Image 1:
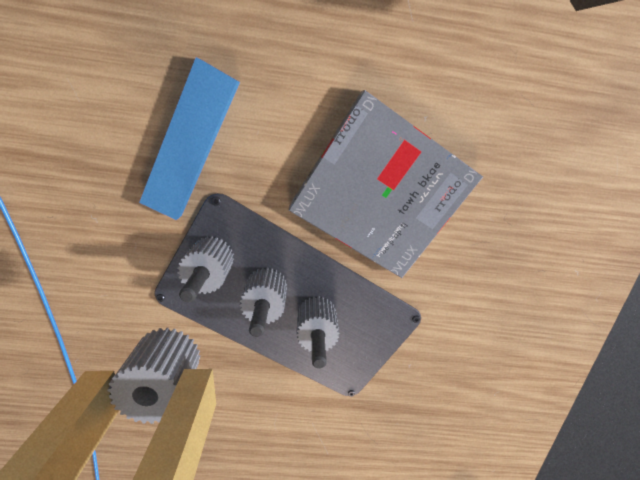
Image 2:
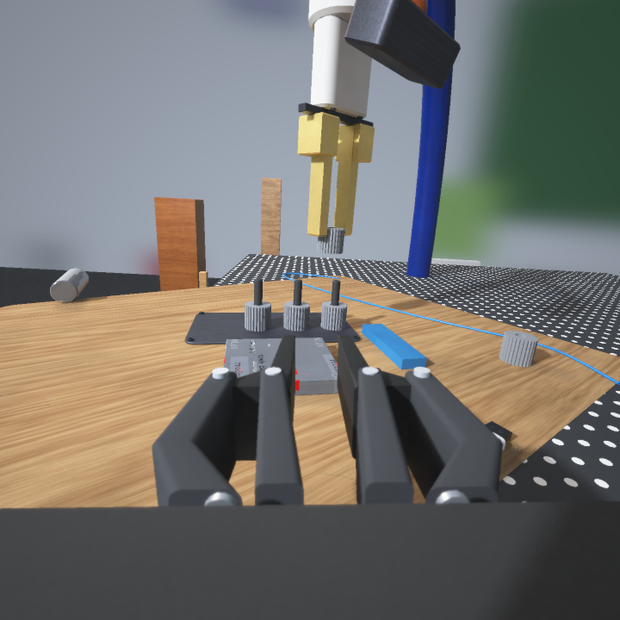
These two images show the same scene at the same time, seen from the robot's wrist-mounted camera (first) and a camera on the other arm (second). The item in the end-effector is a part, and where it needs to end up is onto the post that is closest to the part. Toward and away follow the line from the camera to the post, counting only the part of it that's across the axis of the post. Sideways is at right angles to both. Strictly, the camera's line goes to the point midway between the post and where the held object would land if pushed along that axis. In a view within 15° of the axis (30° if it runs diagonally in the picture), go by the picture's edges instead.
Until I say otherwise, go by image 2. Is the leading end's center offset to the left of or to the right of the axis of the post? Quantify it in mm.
left, 8.5 mm
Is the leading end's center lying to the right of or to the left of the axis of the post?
left
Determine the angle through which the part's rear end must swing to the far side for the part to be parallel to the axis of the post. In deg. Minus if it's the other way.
1
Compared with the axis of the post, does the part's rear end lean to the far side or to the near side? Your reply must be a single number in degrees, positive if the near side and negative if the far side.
1
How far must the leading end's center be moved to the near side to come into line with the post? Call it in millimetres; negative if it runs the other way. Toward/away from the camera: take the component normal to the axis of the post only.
8.3
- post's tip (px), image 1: [186, 296]
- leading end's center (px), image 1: [169, 353]
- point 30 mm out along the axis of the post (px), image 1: [161, 335]
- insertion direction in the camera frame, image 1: [-0.04, -0.36, 0.93]
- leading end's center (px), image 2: [329, 252]
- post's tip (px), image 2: [336, 280]
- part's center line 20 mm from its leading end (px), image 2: [331, 231]
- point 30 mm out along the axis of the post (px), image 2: [339, 249]
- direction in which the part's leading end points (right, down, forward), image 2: [-0.06, 0.95, 0.31]
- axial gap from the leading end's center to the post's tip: 26.0 mm
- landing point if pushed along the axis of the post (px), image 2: [328, 278]
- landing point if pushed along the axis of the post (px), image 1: [189, 317]
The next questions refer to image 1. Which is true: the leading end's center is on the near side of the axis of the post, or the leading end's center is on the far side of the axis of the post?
far side
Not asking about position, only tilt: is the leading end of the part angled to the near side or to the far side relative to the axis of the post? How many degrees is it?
far side, 1°
